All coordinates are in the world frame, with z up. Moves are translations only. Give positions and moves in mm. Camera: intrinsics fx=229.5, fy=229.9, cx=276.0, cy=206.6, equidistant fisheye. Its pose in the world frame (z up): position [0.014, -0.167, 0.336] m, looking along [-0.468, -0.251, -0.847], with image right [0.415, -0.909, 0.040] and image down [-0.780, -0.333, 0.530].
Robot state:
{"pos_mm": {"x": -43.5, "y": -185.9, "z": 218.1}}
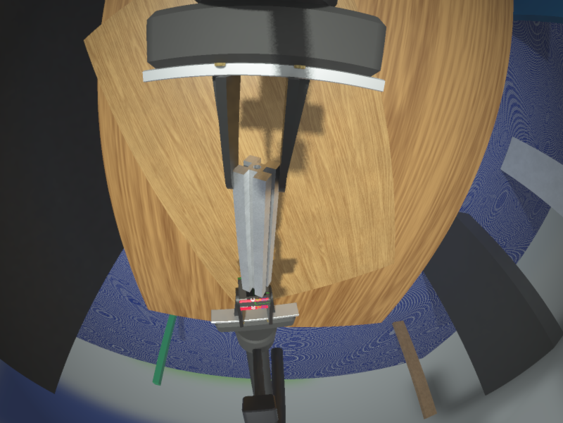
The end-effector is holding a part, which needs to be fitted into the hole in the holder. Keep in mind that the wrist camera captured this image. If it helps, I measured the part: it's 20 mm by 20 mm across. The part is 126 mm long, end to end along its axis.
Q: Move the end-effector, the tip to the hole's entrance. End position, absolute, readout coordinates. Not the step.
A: {"x": -63.9, "y": -191.7, "z": 204.5}
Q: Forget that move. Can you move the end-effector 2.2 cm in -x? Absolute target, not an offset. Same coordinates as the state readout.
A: {"x": -65.5, "y": -185.9, "z": 218.1}
